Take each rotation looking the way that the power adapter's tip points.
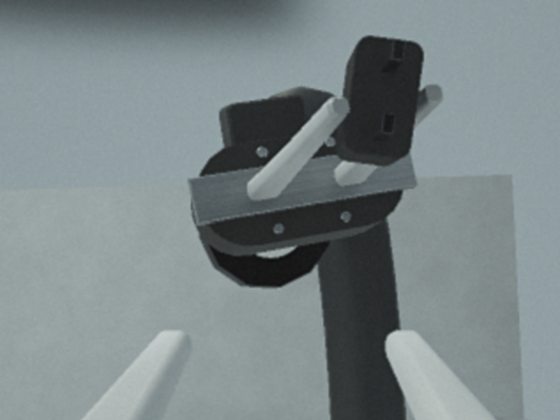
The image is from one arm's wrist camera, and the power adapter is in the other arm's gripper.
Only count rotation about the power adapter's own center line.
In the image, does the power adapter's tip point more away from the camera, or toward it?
Toward
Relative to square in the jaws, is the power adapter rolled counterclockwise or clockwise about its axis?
Counterclockwise
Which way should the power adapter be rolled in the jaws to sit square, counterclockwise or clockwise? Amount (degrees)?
Clockwise, 17 degrees
